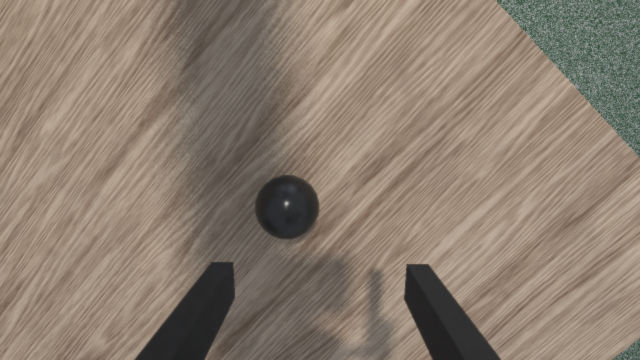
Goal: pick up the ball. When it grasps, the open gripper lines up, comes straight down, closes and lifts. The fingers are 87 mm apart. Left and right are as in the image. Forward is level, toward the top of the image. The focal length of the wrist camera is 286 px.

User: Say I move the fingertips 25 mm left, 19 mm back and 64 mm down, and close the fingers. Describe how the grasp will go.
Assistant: The fingers miss it, and close on air.

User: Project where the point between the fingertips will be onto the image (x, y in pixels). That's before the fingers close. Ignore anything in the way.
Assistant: [287, 257]

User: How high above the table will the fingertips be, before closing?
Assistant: 27 mm
